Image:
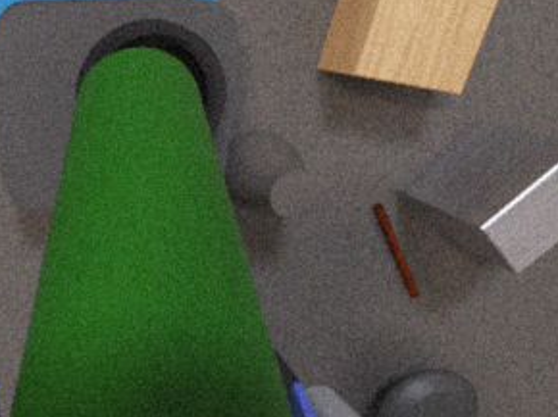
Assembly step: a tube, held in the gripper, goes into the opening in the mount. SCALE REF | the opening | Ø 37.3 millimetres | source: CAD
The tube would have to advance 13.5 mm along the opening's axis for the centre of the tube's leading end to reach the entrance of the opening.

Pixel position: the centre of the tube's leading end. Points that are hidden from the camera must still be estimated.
(137, 109)
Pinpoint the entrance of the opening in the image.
(153, 101)
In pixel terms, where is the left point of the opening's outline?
(95, 102)
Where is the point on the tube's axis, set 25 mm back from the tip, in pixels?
(138, 144)
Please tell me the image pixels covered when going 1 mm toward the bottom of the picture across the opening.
3.1
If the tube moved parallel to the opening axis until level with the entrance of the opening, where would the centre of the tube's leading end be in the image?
(129, 100)
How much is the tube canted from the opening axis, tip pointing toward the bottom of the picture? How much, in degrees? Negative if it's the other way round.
-8
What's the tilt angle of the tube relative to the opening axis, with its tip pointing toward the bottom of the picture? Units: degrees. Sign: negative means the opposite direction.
-8
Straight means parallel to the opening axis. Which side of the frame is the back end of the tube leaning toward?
Left
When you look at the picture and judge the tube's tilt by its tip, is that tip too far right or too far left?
The tip is too far right.
